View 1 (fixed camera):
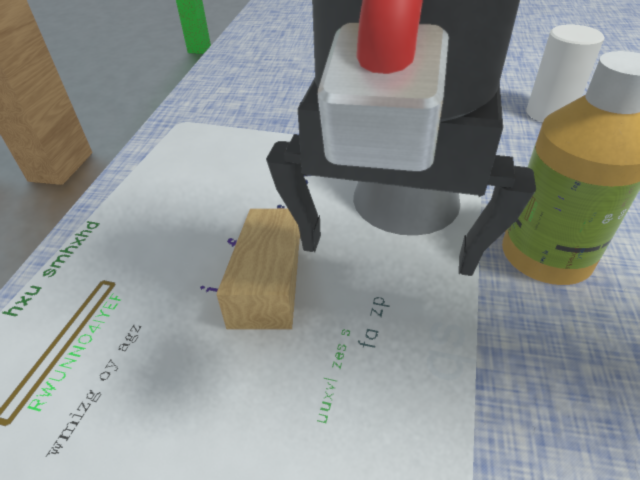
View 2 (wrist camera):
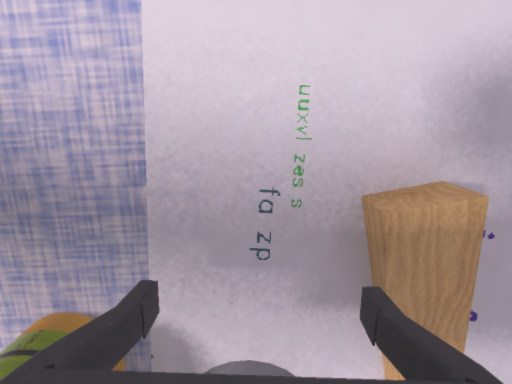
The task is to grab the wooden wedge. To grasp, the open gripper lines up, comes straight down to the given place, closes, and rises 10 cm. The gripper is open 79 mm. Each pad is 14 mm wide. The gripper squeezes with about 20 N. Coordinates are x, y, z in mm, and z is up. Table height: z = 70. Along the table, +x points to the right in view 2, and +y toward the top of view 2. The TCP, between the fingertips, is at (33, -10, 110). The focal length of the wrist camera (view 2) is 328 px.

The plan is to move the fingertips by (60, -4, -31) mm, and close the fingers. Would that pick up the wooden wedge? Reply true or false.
true

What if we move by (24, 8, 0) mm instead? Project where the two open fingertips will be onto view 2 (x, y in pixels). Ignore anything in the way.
(220, 278) and (426, 284)

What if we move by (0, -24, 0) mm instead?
(162, 349) and (356, 355)

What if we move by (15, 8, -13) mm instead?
(203, 264) and (390, 269)
